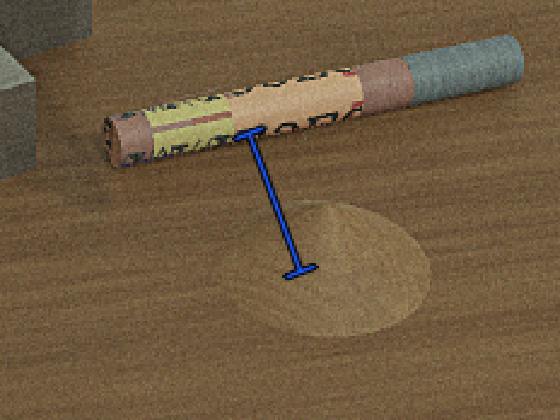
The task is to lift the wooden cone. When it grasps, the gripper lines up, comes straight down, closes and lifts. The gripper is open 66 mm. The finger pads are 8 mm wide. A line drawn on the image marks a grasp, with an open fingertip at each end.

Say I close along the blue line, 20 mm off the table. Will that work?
No
